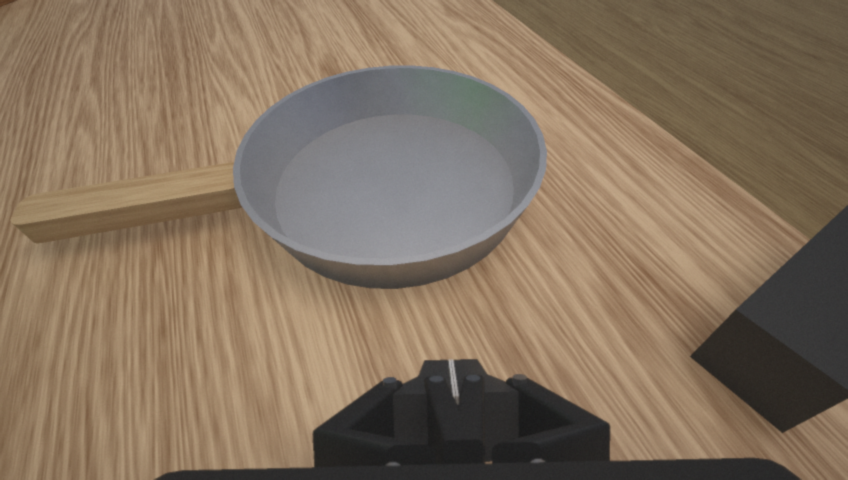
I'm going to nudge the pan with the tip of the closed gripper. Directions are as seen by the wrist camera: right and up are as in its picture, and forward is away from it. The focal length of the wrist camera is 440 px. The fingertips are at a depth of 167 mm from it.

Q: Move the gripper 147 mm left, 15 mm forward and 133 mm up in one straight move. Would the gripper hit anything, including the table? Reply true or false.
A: false

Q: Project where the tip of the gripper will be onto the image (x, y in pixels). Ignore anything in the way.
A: (93, 55)
